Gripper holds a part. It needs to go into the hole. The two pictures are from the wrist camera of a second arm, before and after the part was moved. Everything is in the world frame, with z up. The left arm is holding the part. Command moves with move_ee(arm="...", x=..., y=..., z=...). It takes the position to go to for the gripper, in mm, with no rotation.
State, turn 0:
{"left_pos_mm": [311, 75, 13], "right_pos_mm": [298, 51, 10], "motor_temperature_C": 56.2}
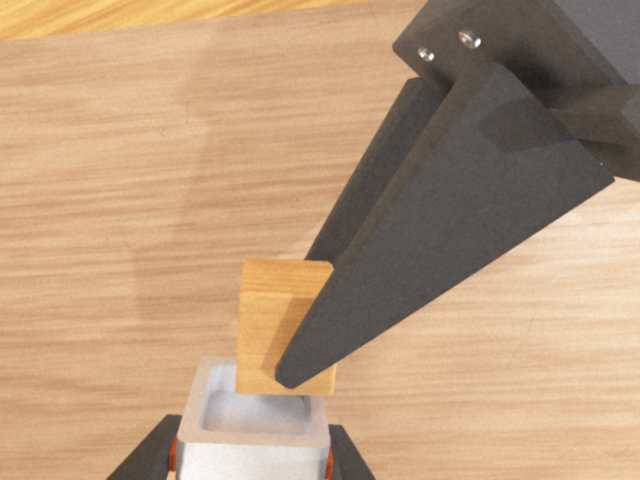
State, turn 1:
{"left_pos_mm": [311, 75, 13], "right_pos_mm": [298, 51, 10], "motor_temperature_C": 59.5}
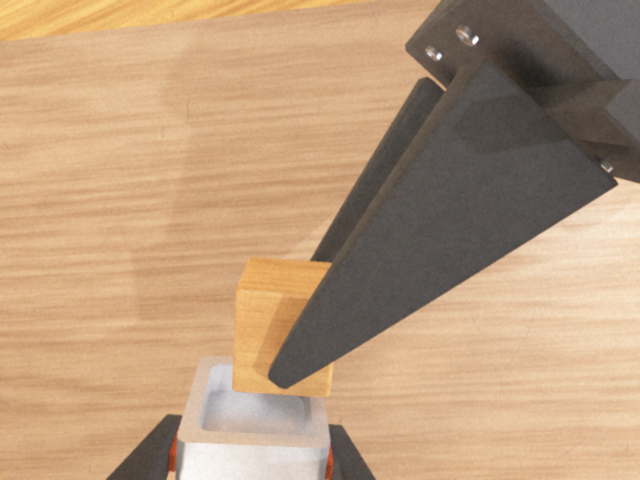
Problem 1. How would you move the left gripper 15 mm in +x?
move_ee(arm="left", x=326, y=75, z=13)
